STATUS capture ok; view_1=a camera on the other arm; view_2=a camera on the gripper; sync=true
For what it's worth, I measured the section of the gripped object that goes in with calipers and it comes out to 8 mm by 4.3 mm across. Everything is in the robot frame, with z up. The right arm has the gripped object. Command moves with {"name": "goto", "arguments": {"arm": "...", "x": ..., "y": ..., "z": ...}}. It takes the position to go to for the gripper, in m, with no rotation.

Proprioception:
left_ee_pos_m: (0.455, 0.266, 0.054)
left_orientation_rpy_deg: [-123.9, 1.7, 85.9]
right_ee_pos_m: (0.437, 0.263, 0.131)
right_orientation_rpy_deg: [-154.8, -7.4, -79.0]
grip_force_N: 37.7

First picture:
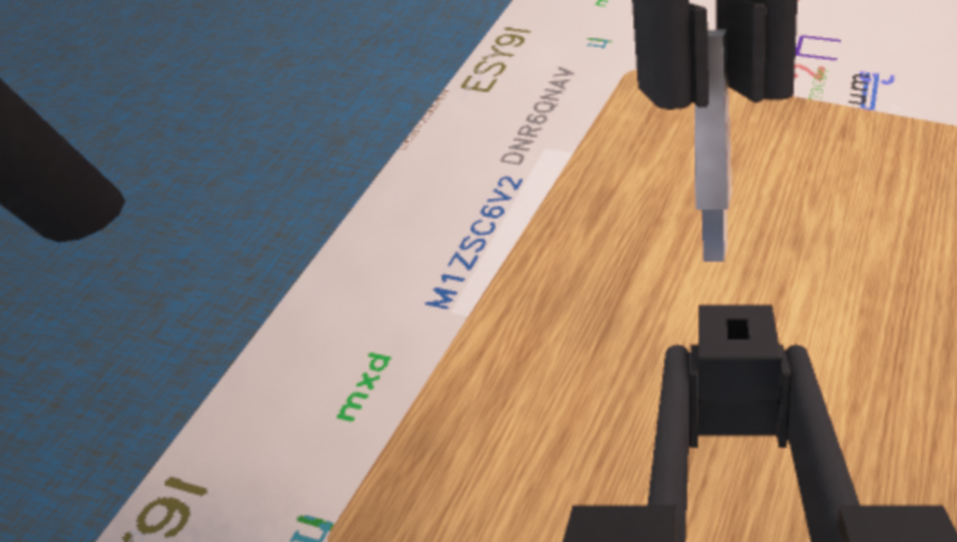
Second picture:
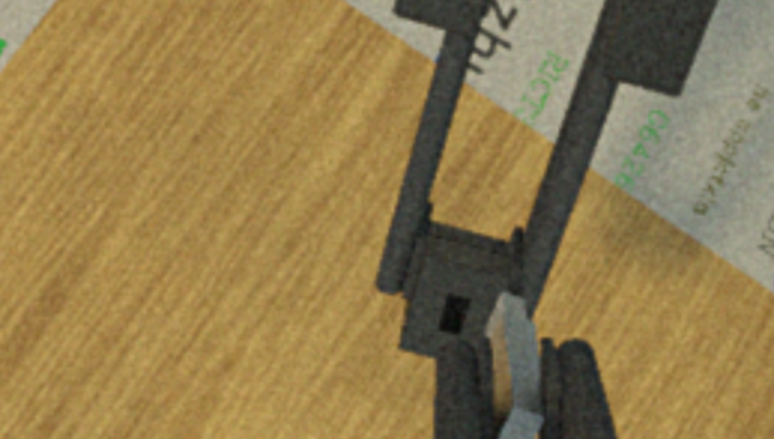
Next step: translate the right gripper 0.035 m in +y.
{"name": "goto", "arguments": {"arm": "right", "x": 0.437, "y": 0.298, "z": 0.131}}

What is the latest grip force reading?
37.7 N
